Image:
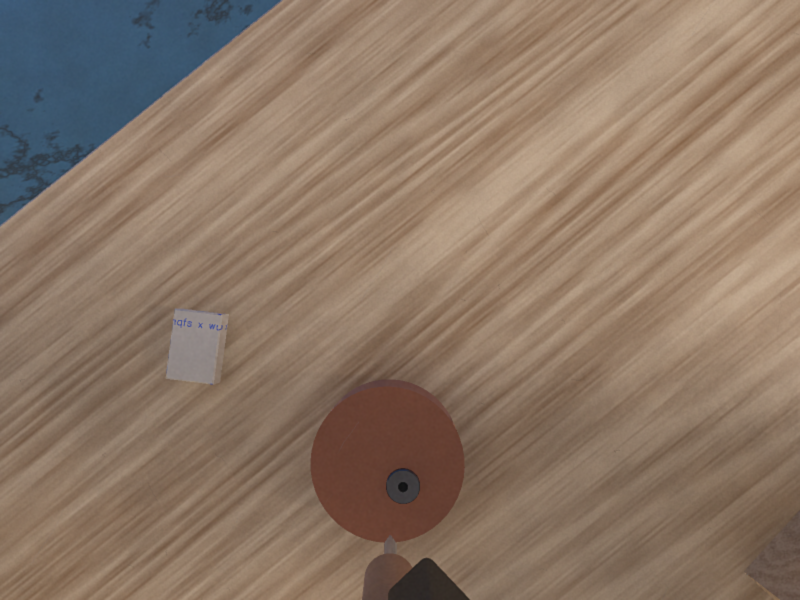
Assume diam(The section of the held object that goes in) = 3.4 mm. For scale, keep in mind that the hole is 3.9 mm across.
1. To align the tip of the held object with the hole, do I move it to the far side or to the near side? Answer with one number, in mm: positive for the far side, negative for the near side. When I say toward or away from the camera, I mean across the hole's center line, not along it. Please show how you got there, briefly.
Tip at (390, 535), hole at (403, 487)
Gap along the axis ≈ 45.8 mm
Pushed straight in, it lands at (394, 477)
Its miss has a component of 8.8 px to the near side
Scale that way ≈ 2.66 px/mm
Offset = 8.8 / 2.66 = 3.3 mm
=> 3.3

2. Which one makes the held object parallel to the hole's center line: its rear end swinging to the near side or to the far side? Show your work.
Tip at (390, 535)
20 mm back along its center line: (389, 578)
If it were straight, that would be at (387, 575)
The difference has a component of 2.8 px to the far side
At about 4.25 px/mm, that's 2.8 / 4.25 = 0.7 mm
Its rear end leans asin(0.7 / 20) = 2° that way, so its tip points to the near side
=> Near side

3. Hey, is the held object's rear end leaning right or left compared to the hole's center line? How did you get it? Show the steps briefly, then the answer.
Tip at (390, 535)
20 mm back along its center line: (389, 578)
If it were straight, that would be at (387, 575)
The difference has a component of 2.5 px right
At about 4.17 px/mm, that's 2.5 / 4.17 = 0.6 mm
Its rear end leans asin(0.6 / 20) = 2° that way, so its tip points left
=> Right

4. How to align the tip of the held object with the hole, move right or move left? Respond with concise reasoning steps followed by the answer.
Tip at (390, 535), hole at (403, 487)
Gap along the axis ≈ 45.8 mm
Pushed straight in, it lands at (394, 477)
Its miss has a component of 8.6 px left
Scale that way ≈ 2.63 px/mm
Offset = 8.6 / 2.63 = 3.3 mm
=> Right
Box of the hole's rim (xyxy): [397, 481, 408, 492]
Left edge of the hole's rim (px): (397, 486)
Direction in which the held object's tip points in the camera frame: [0.00, 0.00, 1.00]
